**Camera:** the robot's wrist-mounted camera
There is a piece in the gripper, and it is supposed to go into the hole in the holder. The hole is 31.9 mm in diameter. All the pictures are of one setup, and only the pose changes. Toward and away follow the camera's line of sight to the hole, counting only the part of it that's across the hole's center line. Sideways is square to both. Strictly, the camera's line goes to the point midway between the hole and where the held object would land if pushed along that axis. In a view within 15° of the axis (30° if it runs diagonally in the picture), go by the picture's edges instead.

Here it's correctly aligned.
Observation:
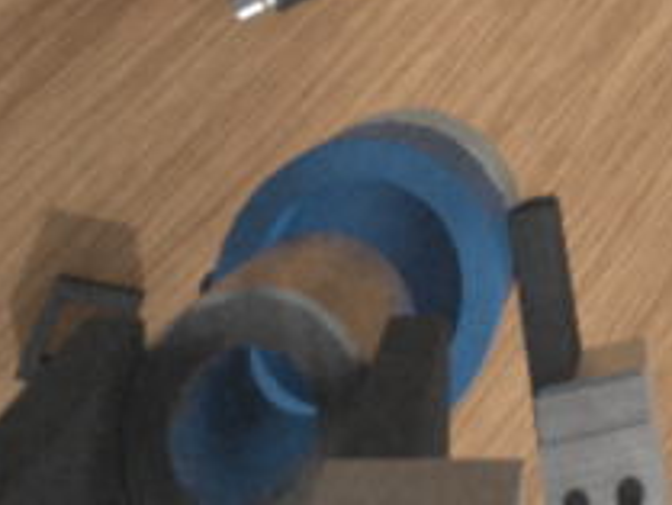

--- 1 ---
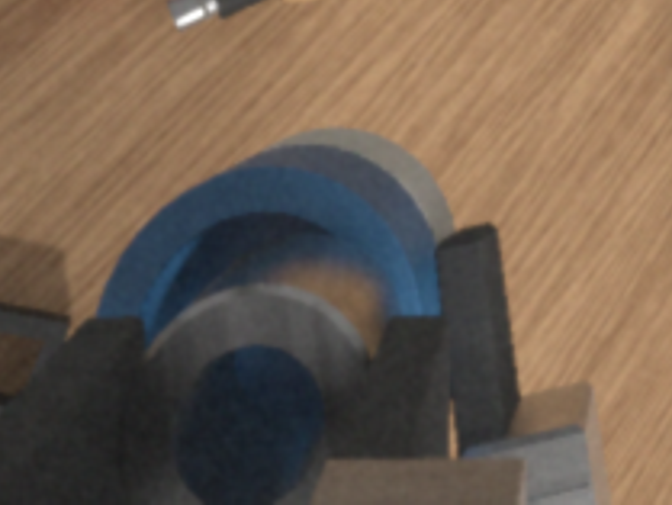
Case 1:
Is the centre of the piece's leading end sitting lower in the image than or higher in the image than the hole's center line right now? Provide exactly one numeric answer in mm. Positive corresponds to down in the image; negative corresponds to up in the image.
-0.5
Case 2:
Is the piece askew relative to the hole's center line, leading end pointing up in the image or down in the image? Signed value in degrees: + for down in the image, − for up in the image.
1
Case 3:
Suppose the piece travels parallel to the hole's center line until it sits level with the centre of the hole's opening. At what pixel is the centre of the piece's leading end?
[304, 338]

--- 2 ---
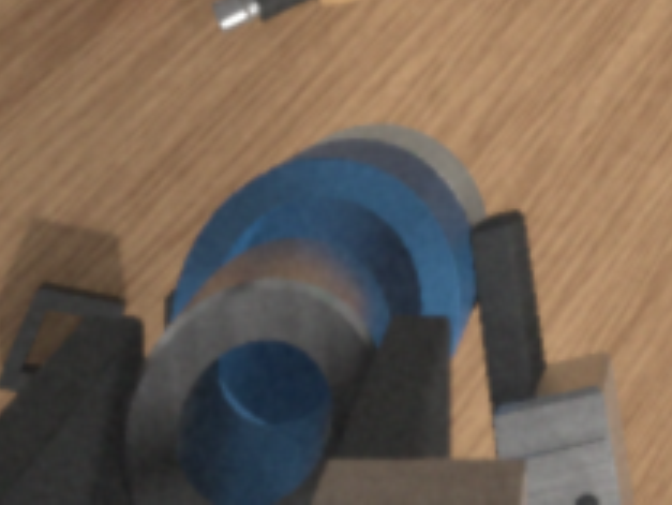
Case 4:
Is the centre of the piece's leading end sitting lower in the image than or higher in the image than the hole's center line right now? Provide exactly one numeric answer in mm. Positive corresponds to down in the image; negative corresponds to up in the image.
-2.3
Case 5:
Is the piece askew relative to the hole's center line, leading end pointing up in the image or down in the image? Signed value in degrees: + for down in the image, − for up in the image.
3
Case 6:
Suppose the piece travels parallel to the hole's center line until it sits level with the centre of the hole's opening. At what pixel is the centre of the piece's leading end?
[335, 295]

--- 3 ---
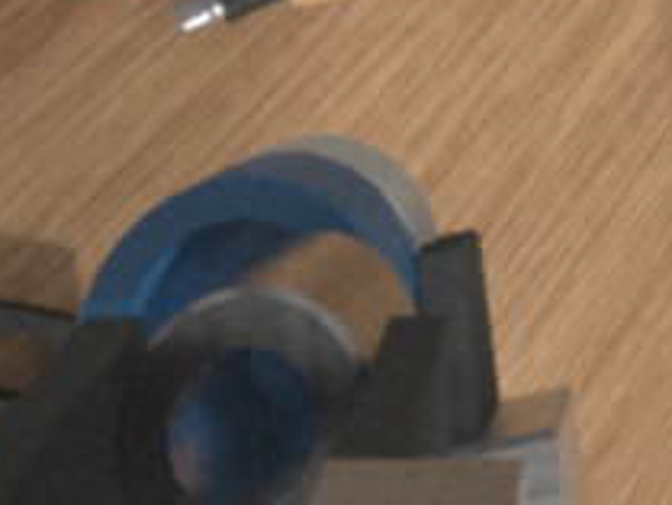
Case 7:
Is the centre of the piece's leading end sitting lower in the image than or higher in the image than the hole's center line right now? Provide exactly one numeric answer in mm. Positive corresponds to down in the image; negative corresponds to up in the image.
-2.4
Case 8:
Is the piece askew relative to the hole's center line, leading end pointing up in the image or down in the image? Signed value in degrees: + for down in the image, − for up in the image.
0
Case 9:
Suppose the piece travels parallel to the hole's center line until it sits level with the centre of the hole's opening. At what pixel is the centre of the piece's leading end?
[327, 328]

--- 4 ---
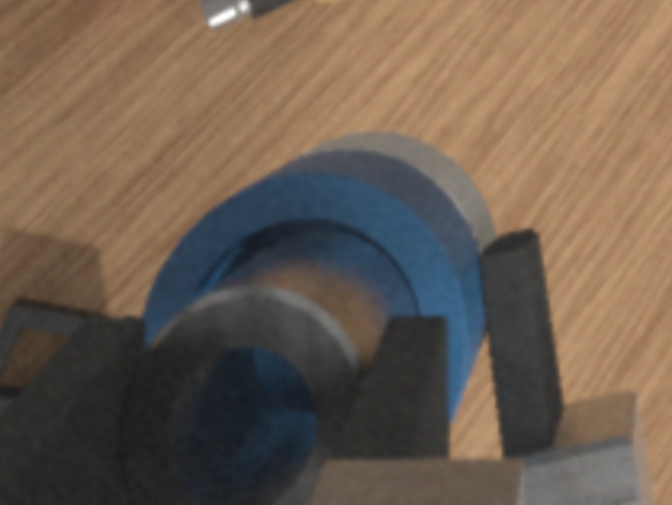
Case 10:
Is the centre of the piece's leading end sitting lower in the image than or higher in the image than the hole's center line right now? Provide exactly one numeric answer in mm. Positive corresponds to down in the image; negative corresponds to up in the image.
-1.3
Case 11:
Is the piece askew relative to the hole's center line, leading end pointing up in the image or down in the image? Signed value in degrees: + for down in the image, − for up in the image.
0
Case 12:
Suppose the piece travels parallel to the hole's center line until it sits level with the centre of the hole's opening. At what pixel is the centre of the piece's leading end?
[318, 341]

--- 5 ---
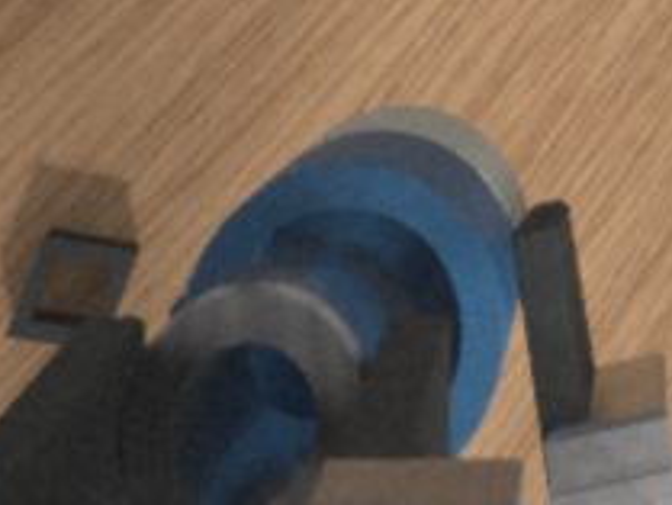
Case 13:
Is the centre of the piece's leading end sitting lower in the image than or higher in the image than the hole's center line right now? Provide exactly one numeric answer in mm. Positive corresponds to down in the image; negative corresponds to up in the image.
0.3
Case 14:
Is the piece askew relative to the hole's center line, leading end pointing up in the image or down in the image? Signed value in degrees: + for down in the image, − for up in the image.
7
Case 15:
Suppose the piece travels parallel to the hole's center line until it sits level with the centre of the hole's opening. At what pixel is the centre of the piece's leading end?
[319, 339]

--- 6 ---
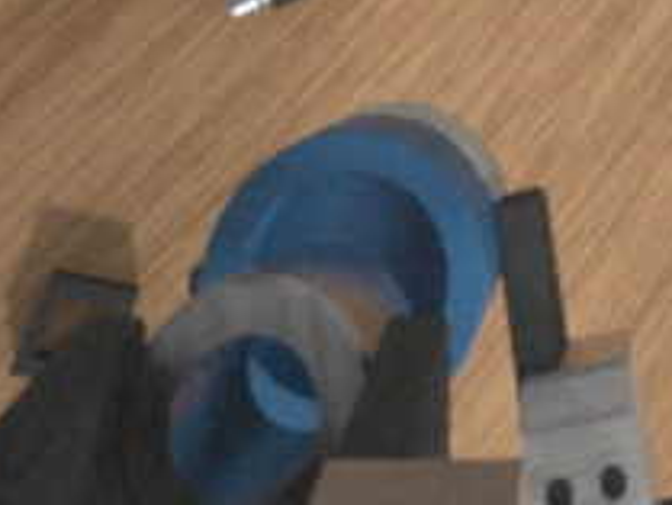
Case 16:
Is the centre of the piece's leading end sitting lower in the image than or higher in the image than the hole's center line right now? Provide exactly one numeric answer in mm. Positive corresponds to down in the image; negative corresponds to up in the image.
2.5
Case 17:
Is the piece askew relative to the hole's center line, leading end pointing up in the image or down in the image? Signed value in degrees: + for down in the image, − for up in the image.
6
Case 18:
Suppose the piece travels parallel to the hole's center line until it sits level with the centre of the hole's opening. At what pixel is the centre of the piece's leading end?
[356, 301]

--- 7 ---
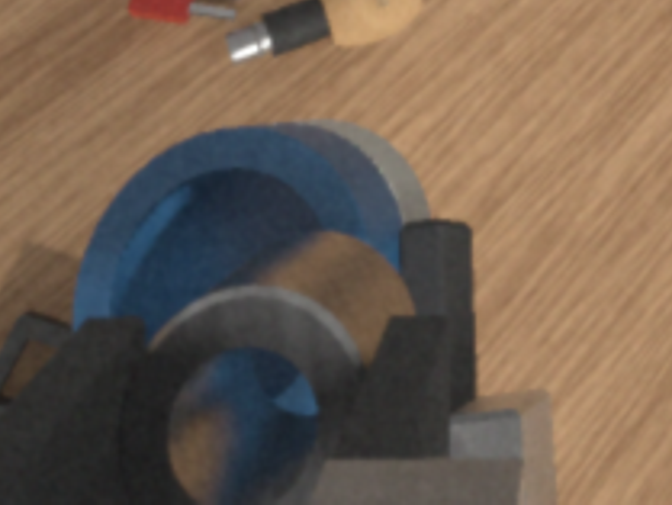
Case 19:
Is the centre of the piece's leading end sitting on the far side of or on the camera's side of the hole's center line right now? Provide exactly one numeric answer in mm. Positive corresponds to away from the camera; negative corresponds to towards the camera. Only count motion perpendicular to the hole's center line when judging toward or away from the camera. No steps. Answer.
-14.0
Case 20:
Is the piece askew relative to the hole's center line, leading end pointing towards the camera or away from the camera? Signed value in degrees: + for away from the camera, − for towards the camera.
1
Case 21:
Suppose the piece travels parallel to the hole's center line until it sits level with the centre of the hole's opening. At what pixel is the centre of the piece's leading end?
[341, 325]
